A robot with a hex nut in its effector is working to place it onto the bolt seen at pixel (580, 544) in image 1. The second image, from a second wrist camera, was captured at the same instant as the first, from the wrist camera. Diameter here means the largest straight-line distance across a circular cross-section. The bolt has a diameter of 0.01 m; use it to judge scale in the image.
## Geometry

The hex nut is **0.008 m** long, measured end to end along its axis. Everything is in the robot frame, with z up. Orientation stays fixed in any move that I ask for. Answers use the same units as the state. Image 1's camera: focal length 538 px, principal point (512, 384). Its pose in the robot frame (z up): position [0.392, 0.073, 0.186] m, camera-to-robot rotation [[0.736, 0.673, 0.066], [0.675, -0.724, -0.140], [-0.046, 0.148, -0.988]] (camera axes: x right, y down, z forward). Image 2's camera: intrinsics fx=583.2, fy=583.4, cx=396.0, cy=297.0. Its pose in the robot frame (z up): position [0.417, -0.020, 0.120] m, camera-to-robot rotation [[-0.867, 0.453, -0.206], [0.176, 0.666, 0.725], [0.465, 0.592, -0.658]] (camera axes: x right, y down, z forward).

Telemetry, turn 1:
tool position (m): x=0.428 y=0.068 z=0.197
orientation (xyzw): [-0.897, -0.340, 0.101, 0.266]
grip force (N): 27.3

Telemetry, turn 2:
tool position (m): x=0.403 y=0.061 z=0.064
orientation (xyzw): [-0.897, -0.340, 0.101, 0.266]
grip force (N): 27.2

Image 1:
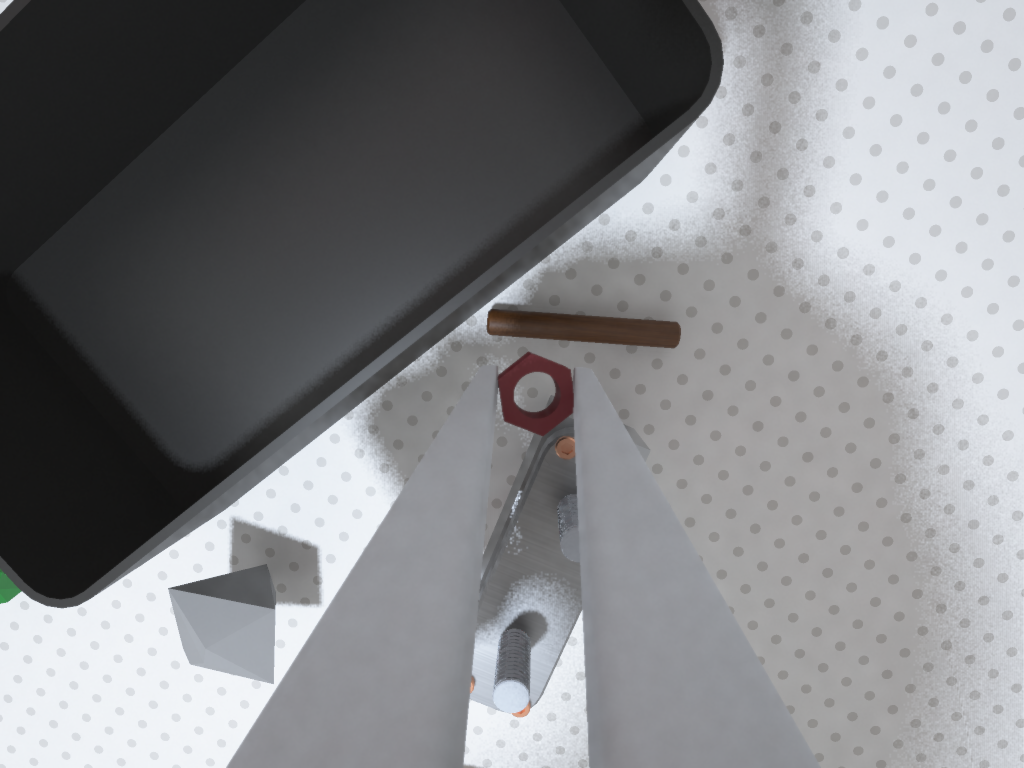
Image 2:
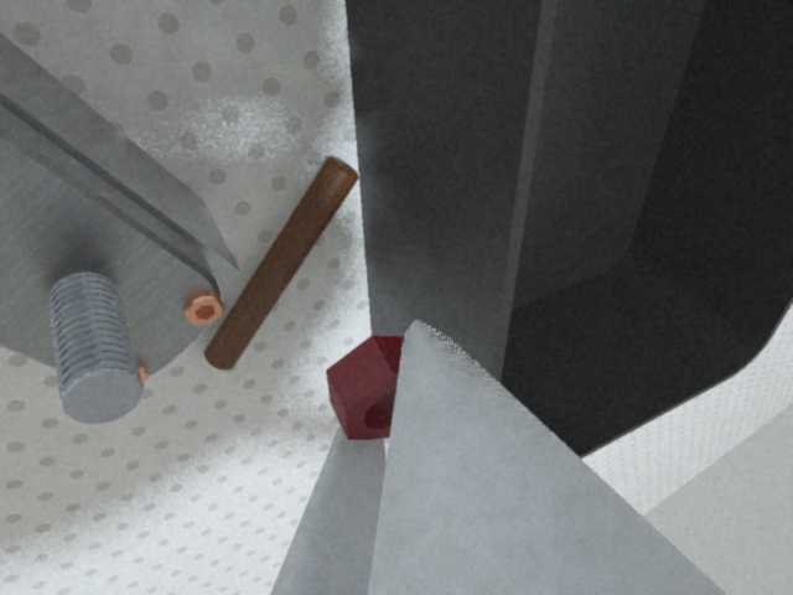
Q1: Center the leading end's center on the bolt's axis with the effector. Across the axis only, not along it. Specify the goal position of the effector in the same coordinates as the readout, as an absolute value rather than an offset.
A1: x=0.438 y=0.040 z=0.064

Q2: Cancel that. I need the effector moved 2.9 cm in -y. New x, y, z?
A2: x=0.403 y=0.032 z=0.064
